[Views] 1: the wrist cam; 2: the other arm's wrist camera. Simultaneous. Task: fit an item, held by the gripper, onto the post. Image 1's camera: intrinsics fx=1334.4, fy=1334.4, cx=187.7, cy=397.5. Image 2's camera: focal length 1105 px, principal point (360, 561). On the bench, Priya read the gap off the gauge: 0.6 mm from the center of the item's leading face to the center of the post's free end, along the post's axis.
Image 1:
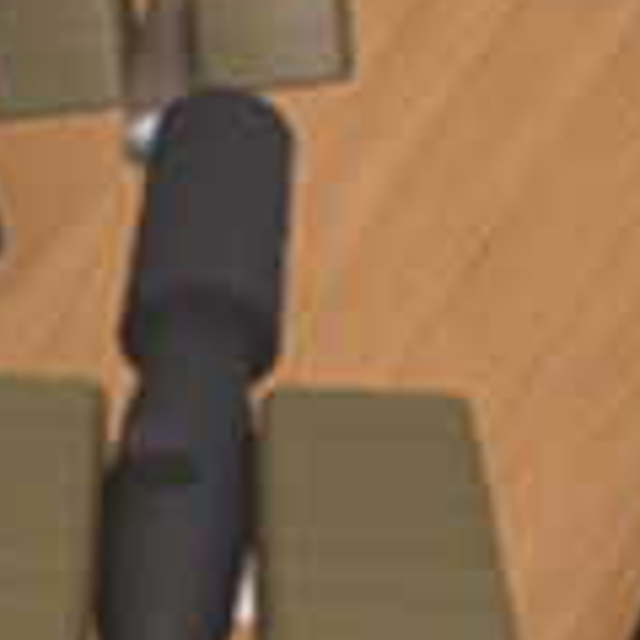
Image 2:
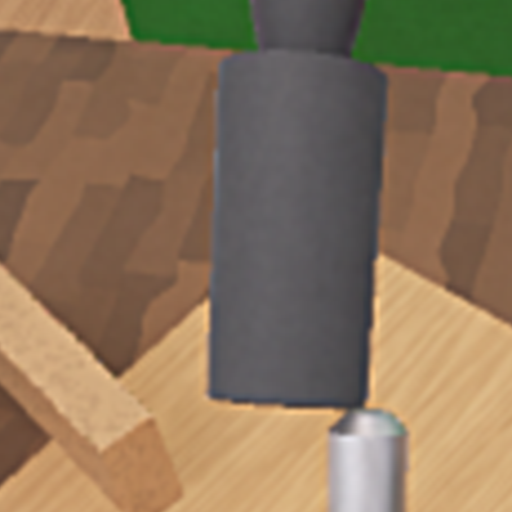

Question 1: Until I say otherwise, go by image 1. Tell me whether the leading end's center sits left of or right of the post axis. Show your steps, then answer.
Leading end at (223, 144), post at (155, 156)
Gap along the axis ≈ 0.6 mm
Pushed straight on, it lands at (223, 139)
Its miss has a component of 66.5 px right
Scale that way ≈ 12.11 px/mm
Offset = 66.5 / 12.11 = 5.5 mm
Answer: right
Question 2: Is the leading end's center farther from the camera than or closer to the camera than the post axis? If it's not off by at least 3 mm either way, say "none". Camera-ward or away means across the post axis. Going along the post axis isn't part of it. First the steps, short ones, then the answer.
Image 1: leading end at (223, 144), post at (155, 156)
Image 2: leading end at (287, 403), post at (368, 411)
Let g be the gap along the axis, d the offset away from image 1's camera, and s the offset to the right in image 1
s ≈ 5.5 mm
In image 1 it looks -1.7 mm out along the axis: 0.57 g + 0.82 d - 0.04 s = -1.7
In image 2 it looks 0.5 mm out along the axis: 0.99 g + 0.12 d + 0.03 s = 0.5
Solving: g = 0.6 mm, d = -2.2 mm
Answer: none
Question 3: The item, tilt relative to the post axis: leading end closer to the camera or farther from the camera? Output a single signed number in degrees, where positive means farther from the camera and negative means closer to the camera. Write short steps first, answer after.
If it were straight, the item would be seen about 34° from end-on
It's seen about 38° from end-on
Its rear end leans 38 - 34 = 4° farther from the camera, so its leading end points closer to the camera
Answer: -4
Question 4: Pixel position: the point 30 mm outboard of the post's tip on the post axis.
(123, 412)
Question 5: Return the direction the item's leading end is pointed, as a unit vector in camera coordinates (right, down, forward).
[0.10, -0.75, 0.65]
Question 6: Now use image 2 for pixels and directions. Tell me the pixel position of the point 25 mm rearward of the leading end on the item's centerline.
(305, 32)
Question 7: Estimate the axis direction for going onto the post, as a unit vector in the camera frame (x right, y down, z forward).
[-0.01, 0.97, 0.26]
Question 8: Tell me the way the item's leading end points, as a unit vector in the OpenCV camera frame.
[-0.06, 0.98, 0.19]
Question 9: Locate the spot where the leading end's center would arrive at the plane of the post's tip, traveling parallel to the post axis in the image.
(287, 412)
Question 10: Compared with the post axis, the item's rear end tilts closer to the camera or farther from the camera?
farther
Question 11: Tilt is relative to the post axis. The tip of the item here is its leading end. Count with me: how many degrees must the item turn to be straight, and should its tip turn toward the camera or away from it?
4 degrees, away from the camera.
